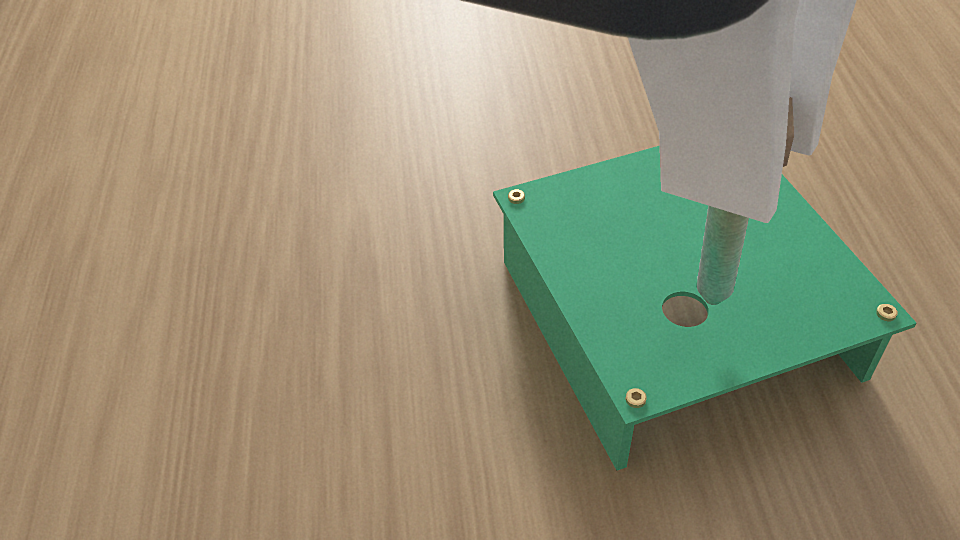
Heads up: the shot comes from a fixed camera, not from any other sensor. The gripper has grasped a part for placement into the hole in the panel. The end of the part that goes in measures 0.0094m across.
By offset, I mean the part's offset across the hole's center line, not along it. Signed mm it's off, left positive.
-6.3 mm
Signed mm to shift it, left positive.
6.3 mm
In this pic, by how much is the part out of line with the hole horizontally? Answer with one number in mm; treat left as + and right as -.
-6.3 mm
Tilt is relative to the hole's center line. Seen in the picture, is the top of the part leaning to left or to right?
left
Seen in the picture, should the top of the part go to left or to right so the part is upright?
right
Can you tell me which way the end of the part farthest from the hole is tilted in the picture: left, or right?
Left
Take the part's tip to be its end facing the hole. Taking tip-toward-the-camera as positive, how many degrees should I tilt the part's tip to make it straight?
8 degrees
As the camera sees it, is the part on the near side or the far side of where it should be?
the near side
